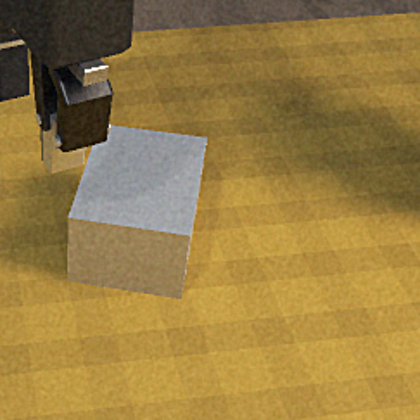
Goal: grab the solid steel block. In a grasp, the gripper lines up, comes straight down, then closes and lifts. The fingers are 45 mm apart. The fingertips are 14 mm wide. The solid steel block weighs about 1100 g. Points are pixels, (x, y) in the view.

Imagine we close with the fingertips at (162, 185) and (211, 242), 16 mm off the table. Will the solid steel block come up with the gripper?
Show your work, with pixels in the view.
Way in: a finger hits the solid steel block at (152, 153).
Answer: No
